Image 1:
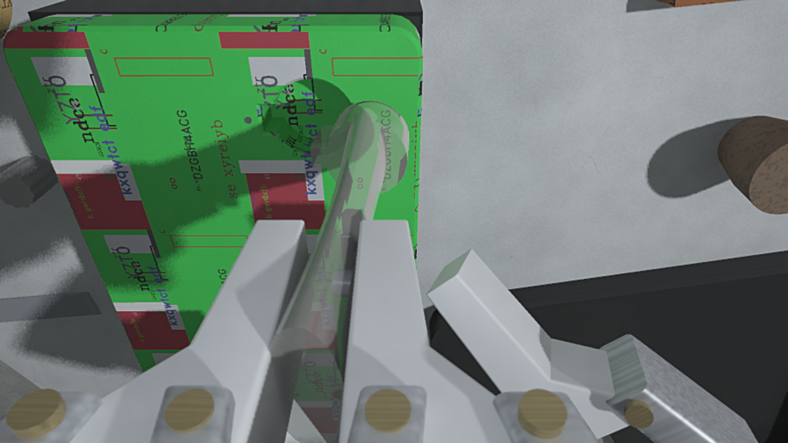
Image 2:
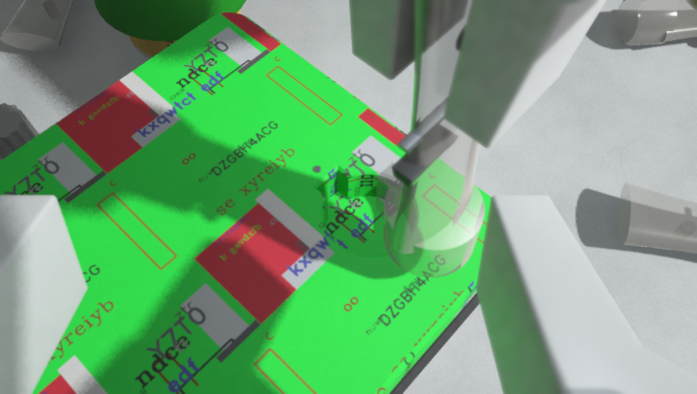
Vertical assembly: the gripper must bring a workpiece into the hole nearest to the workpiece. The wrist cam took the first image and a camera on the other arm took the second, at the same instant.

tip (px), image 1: (372, 134)
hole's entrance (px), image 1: (312, 120)
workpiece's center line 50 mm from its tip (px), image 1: (344, 243)
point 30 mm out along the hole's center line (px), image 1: (294, 168)
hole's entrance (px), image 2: (369, 212)
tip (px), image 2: (427, 240)
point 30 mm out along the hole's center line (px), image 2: (376, 144)
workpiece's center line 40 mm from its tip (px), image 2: (448, 129)
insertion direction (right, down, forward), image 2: [-0.01, 0.49, 0.87]
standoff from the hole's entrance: 9.4 mm
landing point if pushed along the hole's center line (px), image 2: (422, 256)
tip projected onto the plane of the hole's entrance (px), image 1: (373, 120)
